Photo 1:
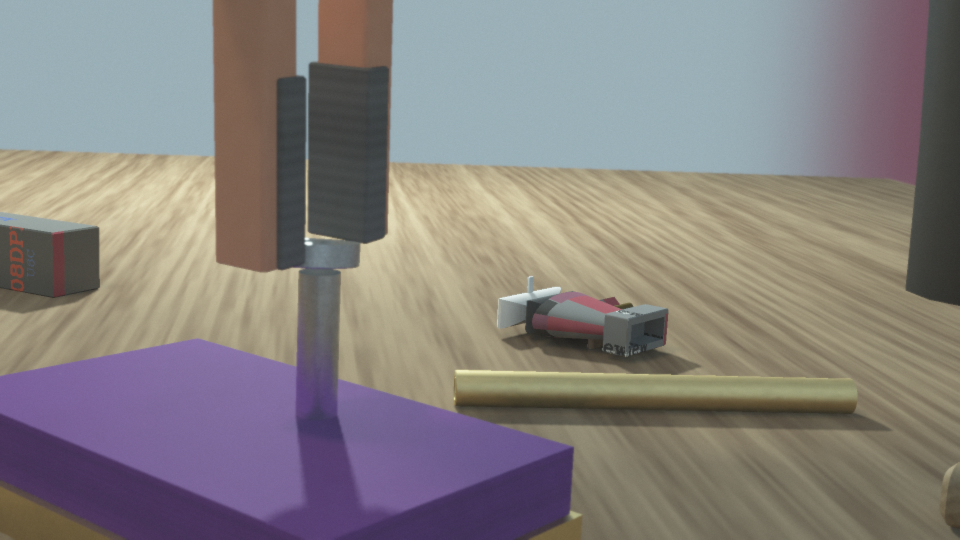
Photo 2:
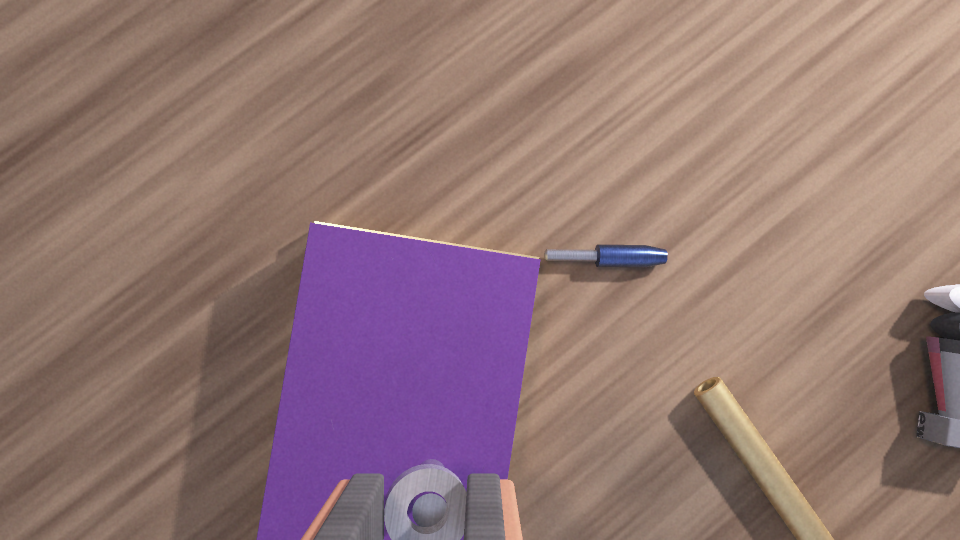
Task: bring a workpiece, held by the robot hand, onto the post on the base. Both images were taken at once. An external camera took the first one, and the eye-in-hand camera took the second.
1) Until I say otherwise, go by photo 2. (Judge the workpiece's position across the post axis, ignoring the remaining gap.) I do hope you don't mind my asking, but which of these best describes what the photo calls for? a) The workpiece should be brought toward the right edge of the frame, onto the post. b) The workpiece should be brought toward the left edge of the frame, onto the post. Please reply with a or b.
a
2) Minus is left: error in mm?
-1 mm
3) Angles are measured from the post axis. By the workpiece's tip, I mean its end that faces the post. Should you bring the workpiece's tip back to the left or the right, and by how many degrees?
The right, 5.0°
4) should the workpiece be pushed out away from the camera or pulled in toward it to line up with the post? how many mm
pushed out away from the camera, 2 mm
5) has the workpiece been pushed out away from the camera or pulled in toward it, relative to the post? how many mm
pulled in toward the camera, 2 mm
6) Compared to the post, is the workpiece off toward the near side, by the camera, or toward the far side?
Toward the near side, 2 mm.
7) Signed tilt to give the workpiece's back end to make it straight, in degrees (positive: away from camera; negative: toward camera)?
+2.8°
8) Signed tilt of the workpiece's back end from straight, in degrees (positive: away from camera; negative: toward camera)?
-2.8°
